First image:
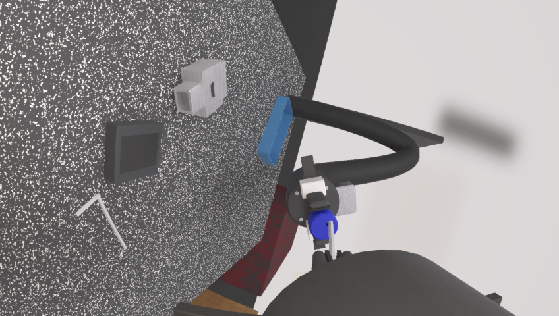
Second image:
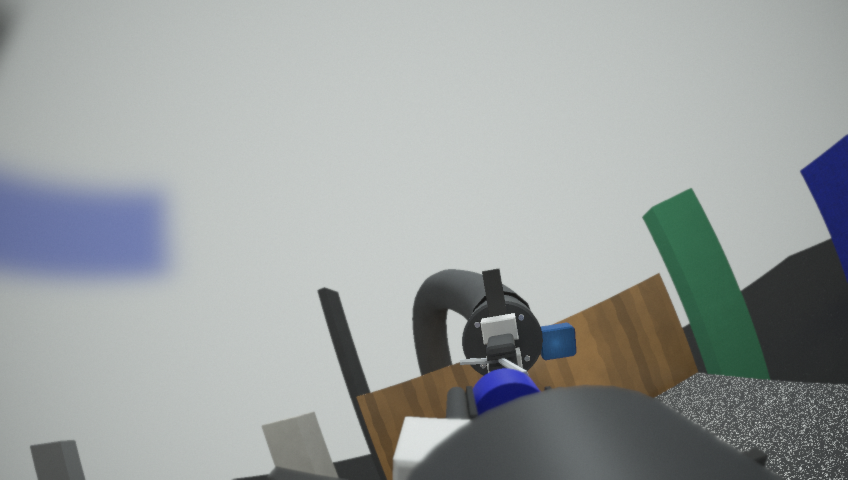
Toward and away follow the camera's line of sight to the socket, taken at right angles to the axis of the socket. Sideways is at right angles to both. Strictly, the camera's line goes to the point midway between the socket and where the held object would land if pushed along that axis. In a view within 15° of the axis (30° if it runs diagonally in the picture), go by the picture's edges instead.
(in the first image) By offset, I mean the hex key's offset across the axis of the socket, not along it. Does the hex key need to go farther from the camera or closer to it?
Farther from the camera, by 10.4 mm.

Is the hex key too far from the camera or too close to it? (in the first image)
Too close to the camera, by 10.4 mm.

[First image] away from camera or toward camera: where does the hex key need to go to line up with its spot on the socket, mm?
away from camera, 10.4 mm

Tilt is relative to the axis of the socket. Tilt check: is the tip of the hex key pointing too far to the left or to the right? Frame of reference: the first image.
right

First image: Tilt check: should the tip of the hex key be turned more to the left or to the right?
left
